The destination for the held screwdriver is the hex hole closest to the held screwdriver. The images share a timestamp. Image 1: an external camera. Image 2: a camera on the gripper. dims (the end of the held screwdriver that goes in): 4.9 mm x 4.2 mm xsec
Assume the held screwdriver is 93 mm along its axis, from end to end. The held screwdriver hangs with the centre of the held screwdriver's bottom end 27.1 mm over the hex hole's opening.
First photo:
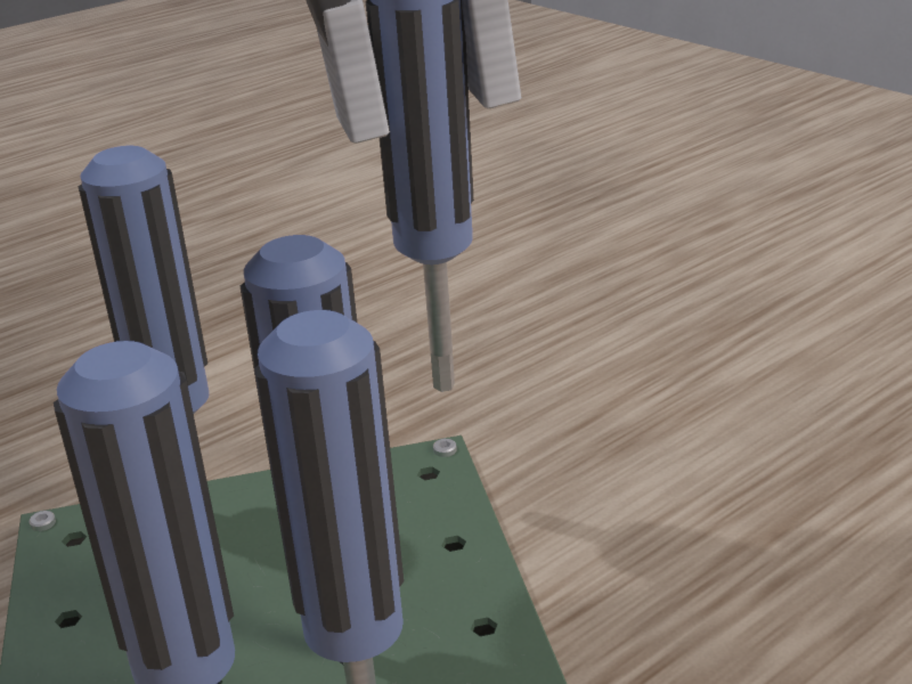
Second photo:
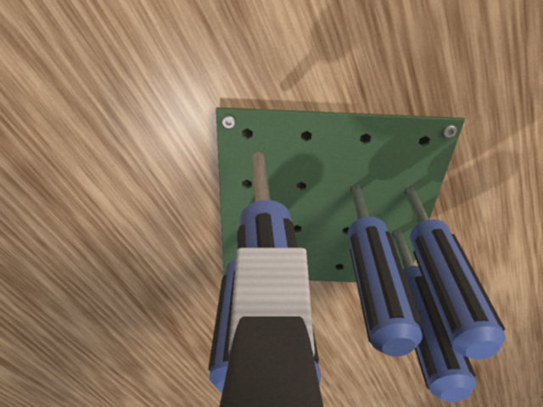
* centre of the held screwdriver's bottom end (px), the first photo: (444,386)
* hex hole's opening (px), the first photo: (428,473)
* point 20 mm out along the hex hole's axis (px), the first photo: (422,402)
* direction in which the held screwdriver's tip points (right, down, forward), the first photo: [0.05, 0.81, 0.59]
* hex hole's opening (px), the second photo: (247,133)
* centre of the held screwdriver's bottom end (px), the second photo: (258,157)
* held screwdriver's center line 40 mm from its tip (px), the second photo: (265,225)
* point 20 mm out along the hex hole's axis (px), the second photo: (244,156)
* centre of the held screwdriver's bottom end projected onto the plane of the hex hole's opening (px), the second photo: (260,126)
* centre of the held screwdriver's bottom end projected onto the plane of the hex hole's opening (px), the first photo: (451,485)
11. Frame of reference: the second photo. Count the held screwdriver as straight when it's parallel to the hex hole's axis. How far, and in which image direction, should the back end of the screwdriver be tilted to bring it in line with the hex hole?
6° to the left
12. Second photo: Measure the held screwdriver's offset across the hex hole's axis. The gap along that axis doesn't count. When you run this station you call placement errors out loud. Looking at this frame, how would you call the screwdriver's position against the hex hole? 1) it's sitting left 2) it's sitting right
2
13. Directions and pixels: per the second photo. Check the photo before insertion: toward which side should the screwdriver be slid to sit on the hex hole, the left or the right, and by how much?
The left, 6 mm
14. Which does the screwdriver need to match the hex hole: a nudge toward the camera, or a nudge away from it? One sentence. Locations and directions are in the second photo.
It needs a nudge away from the camera.
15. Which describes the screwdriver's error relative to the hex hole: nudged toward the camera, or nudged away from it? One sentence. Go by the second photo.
It's nudged toward the camera.
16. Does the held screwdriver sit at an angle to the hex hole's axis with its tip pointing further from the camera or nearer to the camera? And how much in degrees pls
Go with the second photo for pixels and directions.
nearer, 1°
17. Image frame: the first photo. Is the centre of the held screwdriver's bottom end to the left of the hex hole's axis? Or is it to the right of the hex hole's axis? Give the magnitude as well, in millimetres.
right, 5 mm
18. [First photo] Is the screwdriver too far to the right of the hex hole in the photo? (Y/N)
Y
